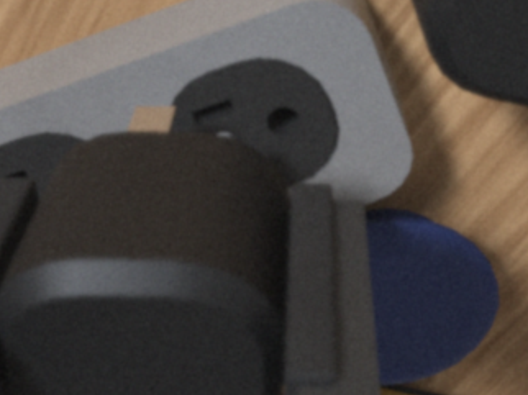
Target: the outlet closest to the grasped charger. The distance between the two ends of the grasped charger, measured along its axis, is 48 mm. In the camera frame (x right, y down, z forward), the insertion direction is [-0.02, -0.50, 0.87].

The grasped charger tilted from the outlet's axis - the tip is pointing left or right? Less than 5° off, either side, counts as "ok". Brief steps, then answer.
Tip at (190,142)
30 mm back along its center line: (161,267)
If it were straight, that would be at (164,261)
The difference has a component of 3.0 px left
At about 7.53 px/mm, that's 3.0 / 7.53 = 0.4 mm
Its tail end leans asin(0.4 / 30) = 1° that way, so its tip points right
=> ok
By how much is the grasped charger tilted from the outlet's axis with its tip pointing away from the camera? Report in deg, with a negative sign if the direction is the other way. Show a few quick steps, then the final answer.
If it were straight, the grasped charger would be seen about 33° from end-on
It's seen about 35° from end-on
Its tail end leans 35 - 33 = 2° away from the camera, so its tip points toward the camera
=> -2
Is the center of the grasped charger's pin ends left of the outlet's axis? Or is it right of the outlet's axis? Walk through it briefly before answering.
Tip at (190,142), outlet at (253,131)
Gap along the axis ≈ 11.0 mm
Pushed straight in, it lands at (197,109)
Its miss has a component of 59.0 px left
Scale that way ≈ 5.57 px/mm
Offset = 59.0 / 5.57 = 10.6 mm
=> Left
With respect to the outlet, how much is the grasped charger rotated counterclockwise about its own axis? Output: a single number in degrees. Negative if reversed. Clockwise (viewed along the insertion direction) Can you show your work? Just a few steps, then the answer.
Across its tip, its midline runs from (141,141) to (239,143)
Matched to the outlet, that would run from (146,156) to (235,127)
So it's rolled about 22° clockwise
=> -22
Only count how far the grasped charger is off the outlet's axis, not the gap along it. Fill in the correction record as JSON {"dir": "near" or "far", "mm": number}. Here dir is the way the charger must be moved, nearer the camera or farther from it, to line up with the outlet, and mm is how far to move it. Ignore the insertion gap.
{"dir": "far", "mm": 3.0}
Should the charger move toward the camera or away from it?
away
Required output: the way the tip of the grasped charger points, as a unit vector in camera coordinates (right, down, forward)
[0.00, -0.53, 0.85]
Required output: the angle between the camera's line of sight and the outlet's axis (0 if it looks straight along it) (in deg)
32°
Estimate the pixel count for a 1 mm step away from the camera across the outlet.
4.7
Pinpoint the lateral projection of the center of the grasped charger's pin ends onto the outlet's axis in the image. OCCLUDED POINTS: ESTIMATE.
(250,165)
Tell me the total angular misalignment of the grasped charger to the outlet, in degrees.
2°
